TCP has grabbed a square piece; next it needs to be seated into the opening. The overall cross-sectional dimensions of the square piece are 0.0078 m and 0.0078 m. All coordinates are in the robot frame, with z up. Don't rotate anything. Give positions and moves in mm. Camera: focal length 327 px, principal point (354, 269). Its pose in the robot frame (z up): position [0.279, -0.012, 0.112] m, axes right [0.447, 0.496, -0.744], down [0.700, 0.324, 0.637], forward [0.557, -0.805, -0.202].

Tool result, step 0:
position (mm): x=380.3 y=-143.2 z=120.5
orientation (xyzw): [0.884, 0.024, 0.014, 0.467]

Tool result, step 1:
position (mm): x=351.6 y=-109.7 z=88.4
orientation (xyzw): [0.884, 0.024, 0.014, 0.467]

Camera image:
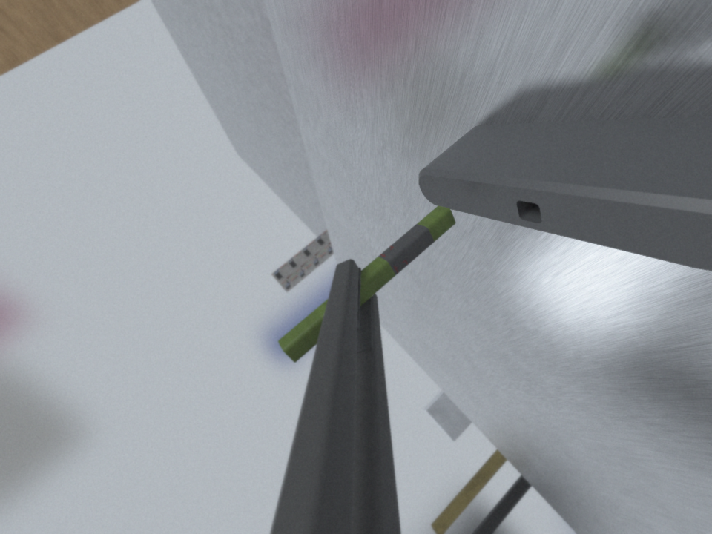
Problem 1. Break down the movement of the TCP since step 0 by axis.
x=-28.7 y=33.5 z=-32.1
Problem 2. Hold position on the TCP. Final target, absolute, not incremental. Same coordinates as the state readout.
x=351.6 y=-109.7 z=88.4
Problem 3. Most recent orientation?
[0.884, 0.024, 0.014, 0.467]
